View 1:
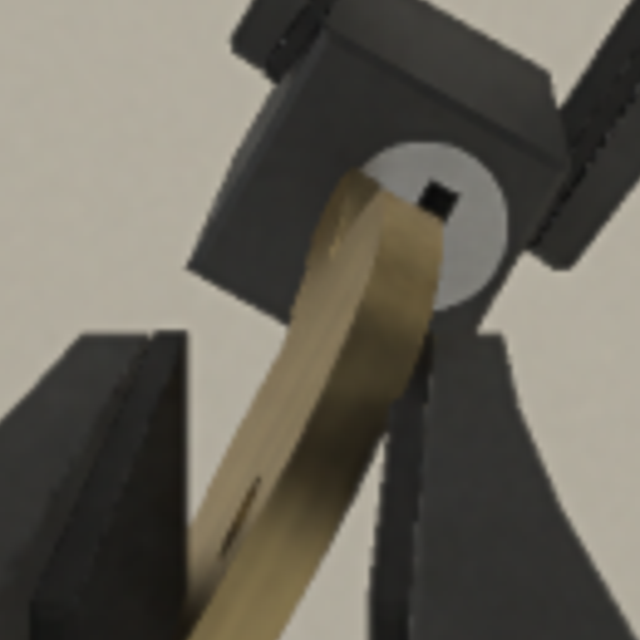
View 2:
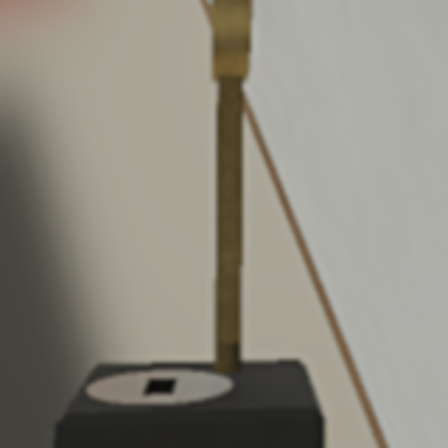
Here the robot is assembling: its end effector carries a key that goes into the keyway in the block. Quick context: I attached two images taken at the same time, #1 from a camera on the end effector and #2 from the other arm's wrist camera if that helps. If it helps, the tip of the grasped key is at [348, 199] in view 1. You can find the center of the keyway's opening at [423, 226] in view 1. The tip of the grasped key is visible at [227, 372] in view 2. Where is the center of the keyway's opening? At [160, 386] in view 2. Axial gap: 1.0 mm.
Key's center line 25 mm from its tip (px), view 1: [316, 342]
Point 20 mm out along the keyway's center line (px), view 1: [418, 331]
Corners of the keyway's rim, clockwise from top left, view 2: [148, 378], [177, 378], [173, 395], [141, 396]
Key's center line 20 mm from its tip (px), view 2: [229, 144]
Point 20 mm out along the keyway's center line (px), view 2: [161, 155]
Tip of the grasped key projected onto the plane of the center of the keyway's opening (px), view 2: [227, 383]
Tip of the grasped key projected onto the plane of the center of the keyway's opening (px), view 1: [349, 195]
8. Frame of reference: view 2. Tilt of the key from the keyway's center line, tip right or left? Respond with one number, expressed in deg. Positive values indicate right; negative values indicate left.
0
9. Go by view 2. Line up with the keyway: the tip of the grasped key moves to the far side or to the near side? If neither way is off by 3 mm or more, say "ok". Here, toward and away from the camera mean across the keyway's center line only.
ok
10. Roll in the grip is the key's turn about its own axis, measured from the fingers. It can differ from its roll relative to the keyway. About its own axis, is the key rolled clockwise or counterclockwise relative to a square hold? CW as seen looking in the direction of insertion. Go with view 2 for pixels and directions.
Clockwise
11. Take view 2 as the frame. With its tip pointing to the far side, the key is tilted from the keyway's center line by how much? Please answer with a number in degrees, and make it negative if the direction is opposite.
-2
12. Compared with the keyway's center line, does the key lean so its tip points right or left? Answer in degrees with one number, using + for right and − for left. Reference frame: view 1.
1
